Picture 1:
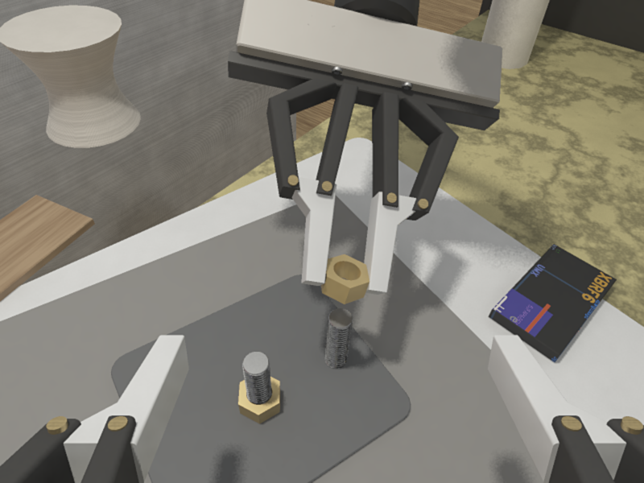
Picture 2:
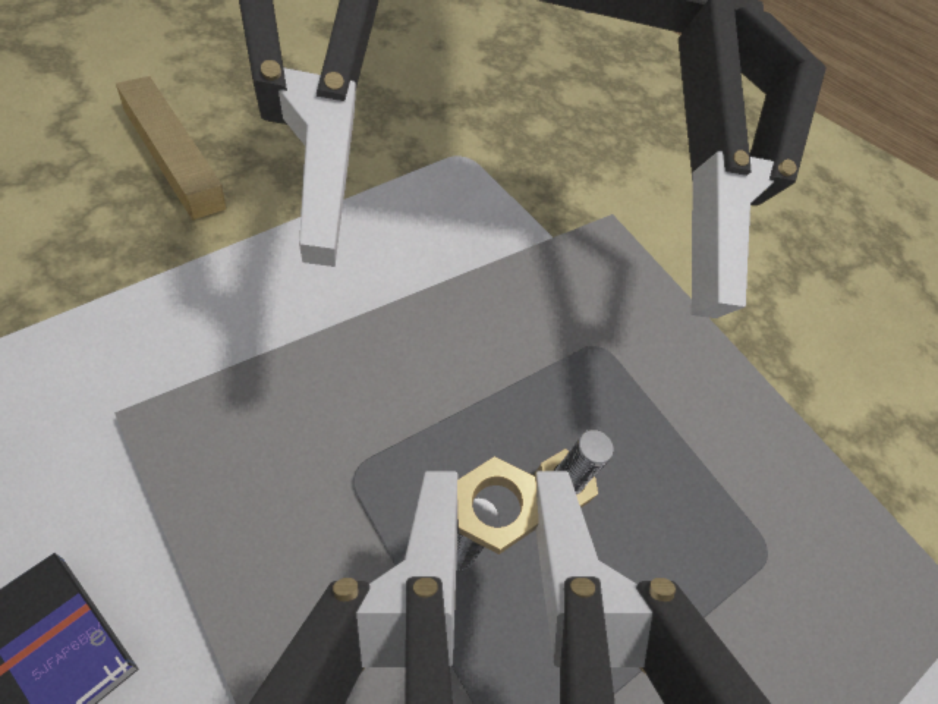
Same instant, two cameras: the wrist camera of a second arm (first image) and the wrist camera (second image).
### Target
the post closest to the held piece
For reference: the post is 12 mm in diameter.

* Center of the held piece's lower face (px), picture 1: (341, 286)
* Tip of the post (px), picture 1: (340, 317)
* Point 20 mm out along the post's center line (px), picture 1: (343, 291)
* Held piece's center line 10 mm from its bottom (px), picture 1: (347, 270)
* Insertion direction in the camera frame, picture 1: [-0.04, 0.70, 0.72]
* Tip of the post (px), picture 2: (479, 517)
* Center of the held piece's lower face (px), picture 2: (496, 509)
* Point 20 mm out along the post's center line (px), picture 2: (494, 492)
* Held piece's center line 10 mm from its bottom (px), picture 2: (497, 501)
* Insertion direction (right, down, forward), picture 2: [-0.18, 0.54, 0.82]
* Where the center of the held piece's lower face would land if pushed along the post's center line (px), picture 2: (482, 530)
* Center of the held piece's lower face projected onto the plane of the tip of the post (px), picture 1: (339, 310)
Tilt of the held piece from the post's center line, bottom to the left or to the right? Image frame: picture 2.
Right
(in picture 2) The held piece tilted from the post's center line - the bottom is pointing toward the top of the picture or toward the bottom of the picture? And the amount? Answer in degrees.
Up, 8 degrees
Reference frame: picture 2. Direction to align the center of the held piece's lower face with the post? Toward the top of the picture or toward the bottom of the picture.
Up
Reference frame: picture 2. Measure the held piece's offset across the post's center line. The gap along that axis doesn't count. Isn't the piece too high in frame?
No
